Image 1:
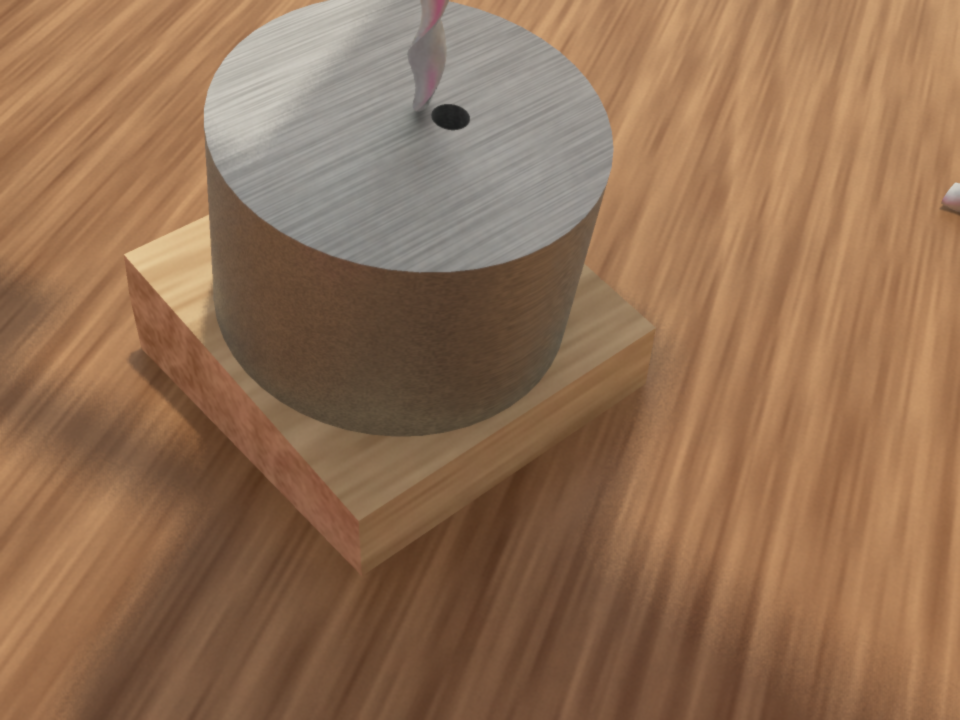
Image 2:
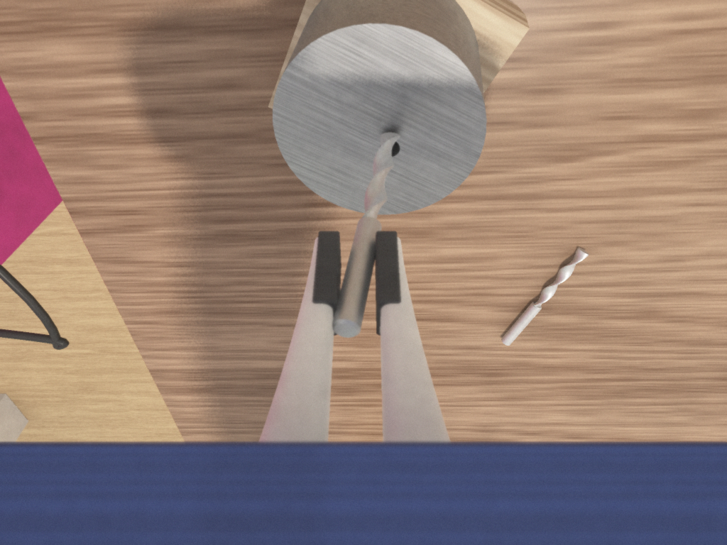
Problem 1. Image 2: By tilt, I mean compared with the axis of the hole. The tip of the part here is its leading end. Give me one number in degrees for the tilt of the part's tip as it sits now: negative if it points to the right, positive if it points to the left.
-3°
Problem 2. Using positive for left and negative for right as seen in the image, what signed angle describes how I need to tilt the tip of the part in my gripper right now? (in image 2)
3°
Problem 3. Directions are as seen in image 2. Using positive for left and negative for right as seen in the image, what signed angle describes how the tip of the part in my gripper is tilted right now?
-3°
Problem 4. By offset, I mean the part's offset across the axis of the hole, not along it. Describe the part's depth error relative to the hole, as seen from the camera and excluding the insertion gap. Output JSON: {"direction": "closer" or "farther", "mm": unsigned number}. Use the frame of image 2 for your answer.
{"direction": "closer", "mm": 5.5}
